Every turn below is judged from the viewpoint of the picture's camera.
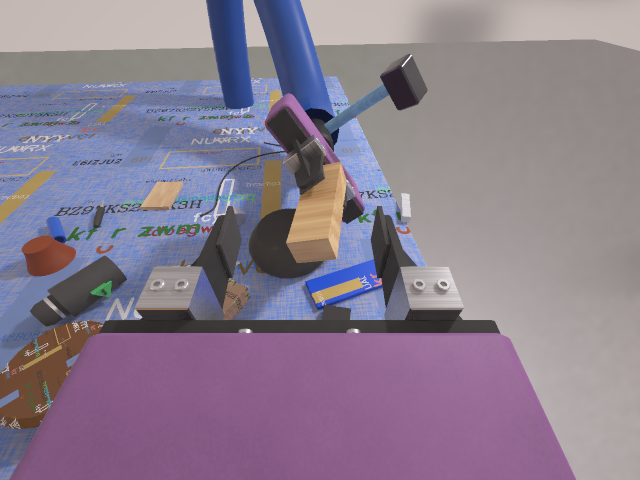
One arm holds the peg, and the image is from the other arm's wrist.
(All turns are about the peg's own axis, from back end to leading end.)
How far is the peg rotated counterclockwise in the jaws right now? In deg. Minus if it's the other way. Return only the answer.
-19

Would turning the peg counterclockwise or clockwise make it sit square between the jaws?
Counterclockwise
